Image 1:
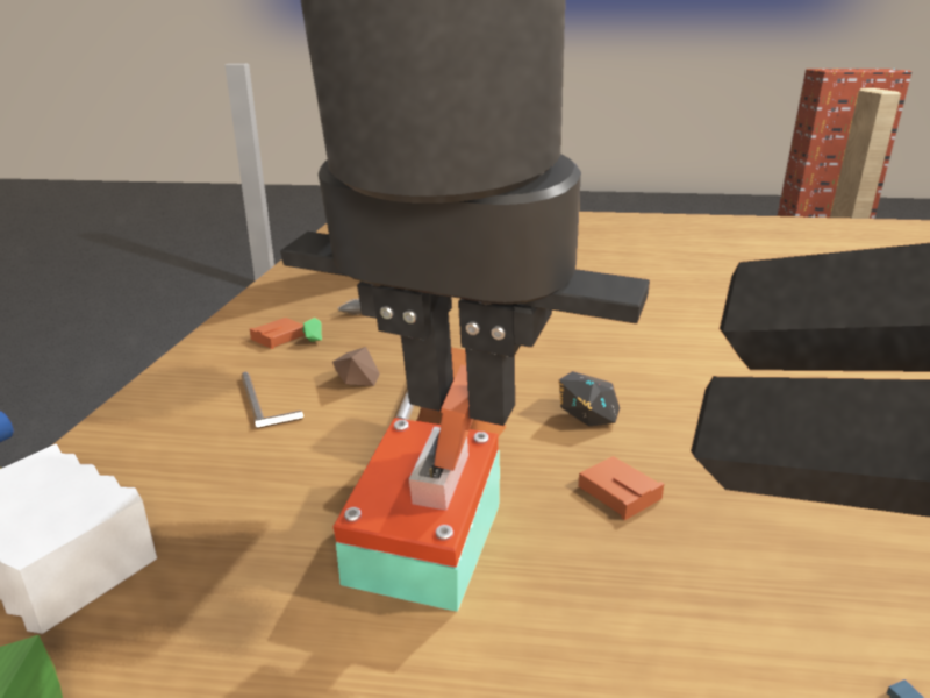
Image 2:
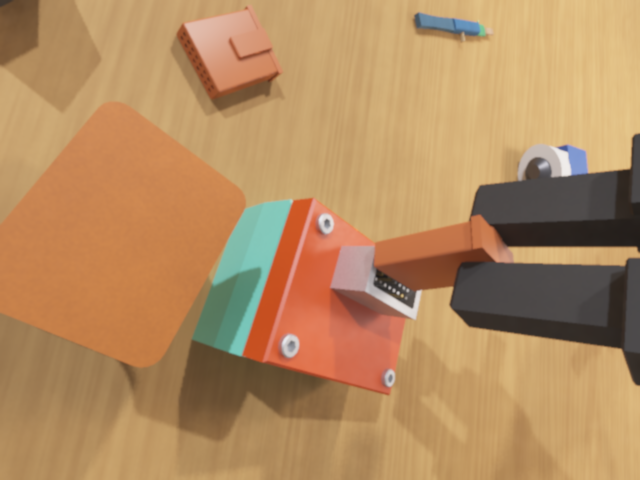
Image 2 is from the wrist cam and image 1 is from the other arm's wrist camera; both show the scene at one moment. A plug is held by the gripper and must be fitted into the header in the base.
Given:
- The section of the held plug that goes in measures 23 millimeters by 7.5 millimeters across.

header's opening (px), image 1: [438, 454]
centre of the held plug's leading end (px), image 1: [452, 446]
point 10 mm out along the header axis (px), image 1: [436, 433]
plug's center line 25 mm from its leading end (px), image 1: [461, 396]
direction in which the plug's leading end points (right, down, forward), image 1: [-0.14, 0.79, 0.60]
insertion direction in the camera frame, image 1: [0.05, 0.82, 0.57]
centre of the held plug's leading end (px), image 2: [395, 268]
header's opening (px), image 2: [397, 285]
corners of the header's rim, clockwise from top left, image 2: [379, 257], [418, 285], [413, 310], [372, 285]
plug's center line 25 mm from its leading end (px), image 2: [484, 253]
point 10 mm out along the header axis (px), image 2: [428, 288]
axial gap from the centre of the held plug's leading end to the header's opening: 1 mm
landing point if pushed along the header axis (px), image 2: [393, 267]
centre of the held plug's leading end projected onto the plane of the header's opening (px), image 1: [452, 448]

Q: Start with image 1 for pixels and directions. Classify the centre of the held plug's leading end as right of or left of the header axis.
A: right

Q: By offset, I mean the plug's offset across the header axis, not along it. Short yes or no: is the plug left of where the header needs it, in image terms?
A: No

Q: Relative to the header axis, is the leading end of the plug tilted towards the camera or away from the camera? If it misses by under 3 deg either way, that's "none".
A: away

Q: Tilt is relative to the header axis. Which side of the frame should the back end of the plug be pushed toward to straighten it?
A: Left

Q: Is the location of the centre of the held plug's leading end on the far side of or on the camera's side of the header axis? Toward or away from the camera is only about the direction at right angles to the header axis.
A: far side

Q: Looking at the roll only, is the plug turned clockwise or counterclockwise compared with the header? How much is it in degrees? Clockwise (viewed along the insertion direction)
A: counterclockwise, 1.4 deg

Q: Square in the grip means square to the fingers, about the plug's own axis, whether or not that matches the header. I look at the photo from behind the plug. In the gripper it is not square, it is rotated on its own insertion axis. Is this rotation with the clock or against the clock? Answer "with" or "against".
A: against

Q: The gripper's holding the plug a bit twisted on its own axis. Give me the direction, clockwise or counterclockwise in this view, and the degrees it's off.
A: Counterclockwise, 8.3°

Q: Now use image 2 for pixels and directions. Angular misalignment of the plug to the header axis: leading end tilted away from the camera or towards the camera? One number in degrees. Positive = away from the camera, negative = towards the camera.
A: -3.1
